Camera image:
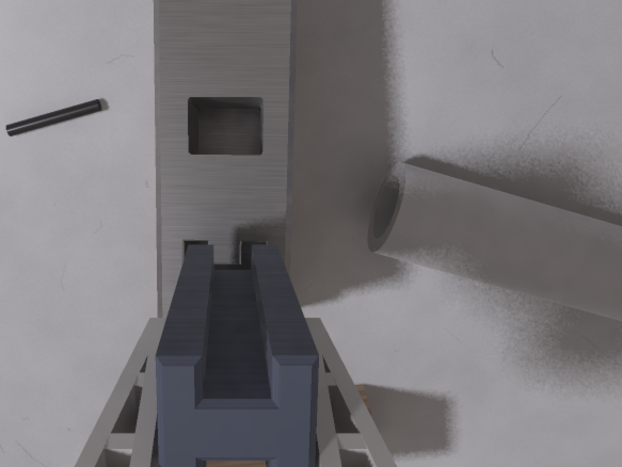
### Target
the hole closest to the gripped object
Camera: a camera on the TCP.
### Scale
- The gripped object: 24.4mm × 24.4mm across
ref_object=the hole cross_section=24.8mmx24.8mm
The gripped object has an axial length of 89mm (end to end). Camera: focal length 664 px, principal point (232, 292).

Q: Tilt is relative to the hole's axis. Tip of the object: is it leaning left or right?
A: Left.
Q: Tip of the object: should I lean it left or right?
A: Right.
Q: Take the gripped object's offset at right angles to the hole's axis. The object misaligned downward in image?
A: No
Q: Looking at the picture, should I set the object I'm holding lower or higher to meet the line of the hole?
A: lower
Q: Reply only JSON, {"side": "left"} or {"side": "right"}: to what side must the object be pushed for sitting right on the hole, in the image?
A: {"side": "left"}
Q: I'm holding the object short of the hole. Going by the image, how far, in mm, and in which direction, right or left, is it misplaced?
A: 3 mm, right
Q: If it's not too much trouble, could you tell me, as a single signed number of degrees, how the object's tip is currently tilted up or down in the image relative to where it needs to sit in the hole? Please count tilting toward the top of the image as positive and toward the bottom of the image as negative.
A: +4°
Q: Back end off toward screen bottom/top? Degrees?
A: Toward screen bottom, 4°
